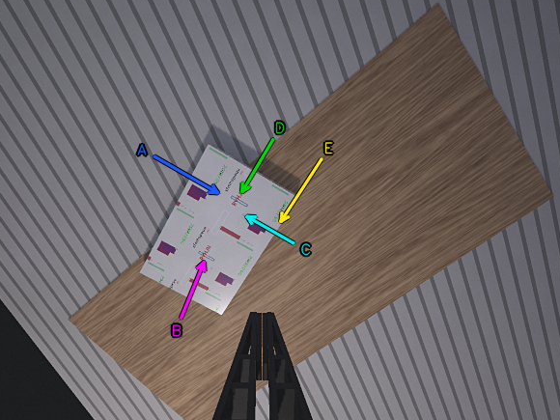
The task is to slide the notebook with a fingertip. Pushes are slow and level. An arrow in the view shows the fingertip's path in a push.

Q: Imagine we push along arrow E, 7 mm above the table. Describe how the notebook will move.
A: It slides, and turns clockwise by about 10° (seen from above).
